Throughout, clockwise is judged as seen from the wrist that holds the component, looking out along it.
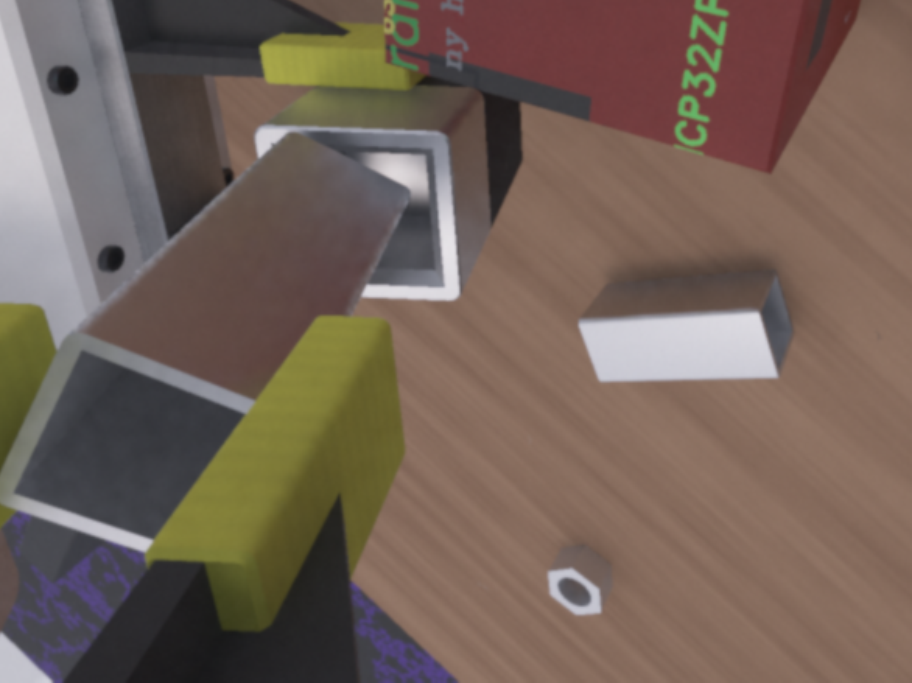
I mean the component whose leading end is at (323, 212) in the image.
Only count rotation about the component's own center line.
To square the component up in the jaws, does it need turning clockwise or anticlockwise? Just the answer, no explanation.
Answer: anticlockwise
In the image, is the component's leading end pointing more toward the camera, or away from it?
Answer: away
